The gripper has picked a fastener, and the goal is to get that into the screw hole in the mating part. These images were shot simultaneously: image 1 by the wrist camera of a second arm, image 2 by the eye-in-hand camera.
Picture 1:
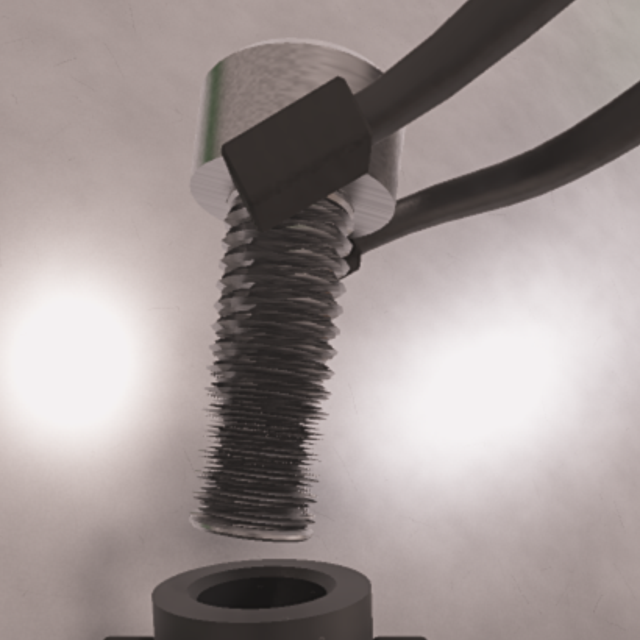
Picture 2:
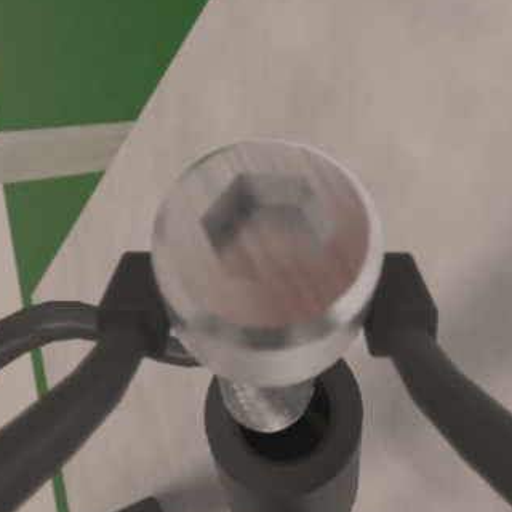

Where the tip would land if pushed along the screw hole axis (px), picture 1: (253, 590)
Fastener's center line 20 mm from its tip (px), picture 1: (266, 402)
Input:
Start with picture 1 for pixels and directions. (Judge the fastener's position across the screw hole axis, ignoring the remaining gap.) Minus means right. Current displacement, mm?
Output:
1.3 mm
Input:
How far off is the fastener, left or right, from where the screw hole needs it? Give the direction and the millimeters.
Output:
1.3 mm left
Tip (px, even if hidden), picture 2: (266, 381)
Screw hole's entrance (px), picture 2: (283, 405)
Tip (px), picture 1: (250, 530)
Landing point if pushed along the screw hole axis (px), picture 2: (269, 402)
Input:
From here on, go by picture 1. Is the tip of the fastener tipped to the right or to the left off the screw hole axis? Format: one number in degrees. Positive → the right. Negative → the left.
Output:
-10
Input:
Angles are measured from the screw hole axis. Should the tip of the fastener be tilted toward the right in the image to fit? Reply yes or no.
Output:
yes
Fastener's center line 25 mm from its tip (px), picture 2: (267, 337)
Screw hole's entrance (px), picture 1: (261, 584)
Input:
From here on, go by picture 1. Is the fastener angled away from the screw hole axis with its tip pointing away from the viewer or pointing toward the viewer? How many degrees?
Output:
2° toward
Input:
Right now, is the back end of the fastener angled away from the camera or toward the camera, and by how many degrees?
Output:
Away from the camera, 2 degrees
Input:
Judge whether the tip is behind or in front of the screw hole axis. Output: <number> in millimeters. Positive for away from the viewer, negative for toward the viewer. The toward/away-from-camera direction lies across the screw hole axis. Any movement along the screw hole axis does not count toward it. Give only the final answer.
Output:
-2.8
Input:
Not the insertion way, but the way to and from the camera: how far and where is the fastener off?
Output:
2.8 mm too close to the camera
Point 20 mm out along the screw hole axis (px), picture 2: (278, 359)
